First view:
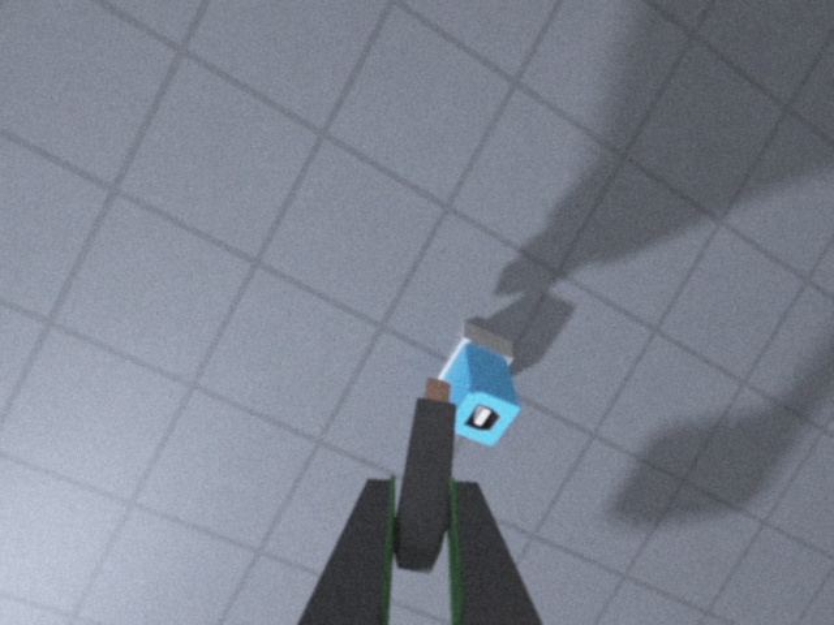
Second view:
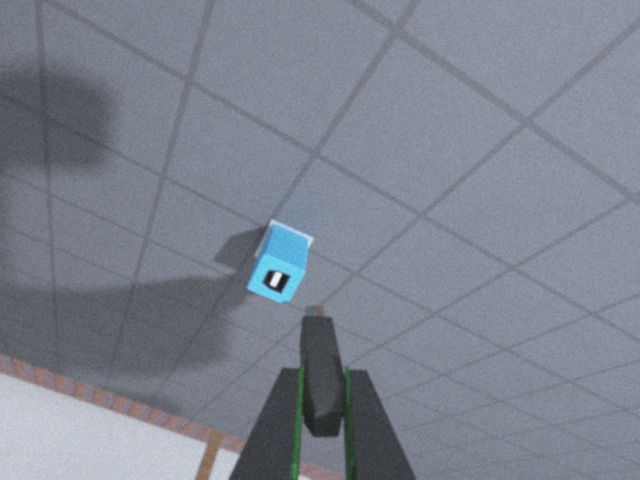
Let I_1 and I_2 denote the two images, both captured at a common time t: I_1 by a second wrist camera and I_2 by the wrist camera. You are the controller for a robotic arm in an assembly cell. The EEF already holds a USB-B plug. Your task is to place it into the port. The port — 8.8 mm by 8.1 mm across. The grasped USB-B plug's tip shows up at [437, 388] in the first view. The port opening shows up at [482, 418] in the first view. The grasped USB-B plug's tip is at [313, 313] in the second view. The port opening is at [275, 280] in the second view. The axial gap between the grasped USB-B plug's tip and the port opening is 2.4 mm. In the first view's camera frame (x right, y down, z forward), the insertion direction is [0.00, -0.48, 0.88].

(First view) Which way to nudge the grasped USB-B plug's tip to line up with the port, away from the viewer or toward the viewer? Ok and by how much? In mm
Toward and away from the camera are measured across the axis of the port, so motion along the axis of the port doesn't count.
Away, 15.7 mm

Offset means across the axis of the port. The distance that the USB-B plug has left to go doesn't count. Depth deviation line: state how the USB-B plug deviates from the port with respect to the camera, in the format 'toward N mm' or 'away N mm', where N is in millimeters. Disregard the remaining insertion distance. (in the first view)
toward 15.7 mm

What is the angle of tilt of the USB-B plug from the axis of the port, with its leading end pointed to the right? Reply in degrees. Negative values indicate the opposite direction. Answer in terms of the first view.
8

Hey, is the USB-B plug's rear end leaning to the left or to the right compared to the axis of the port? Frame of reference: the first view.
Left

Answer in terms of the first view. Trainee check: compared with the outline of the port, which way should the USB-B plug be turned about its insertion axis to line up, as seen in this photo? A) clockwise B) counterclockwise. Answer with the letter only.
A

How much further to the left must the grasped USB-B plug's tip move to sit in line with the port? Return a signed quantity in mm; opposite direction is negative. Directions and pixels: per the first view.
-12.8

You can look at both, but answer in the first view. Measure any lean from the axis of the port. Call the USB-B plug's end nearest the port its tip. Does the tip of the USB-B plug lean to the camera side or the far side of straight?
It leans to the camera side, by 4°.

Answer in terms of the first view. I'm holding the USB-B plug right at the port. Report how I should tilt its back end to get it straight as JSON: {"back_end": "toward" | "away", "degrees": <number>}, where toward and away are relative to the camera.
{"back_end": "toward", "degrees": 4}
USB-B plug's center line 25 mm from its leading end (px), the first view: [429, 453]
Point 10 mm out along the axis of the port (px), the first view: [486, 441]
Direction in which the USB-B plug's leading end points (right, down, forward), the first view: [0.12, -0.55, 0.83]
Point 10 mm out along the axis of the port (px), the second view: [271, 295]
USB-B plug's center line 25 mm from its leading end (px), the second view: [318, 354]
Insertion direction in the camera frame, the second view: [0.03, -0.47, 0.88]
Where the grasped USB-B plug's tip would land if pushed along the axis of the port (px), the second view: [313, 309]
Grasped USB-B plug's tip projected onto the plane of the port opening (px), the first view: [437, 383]

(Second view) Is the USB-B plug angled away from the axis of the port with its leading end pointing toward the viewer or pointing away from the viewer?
Away

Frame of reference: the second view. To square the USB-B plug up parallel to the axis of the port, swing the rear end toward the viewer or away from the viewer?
Away
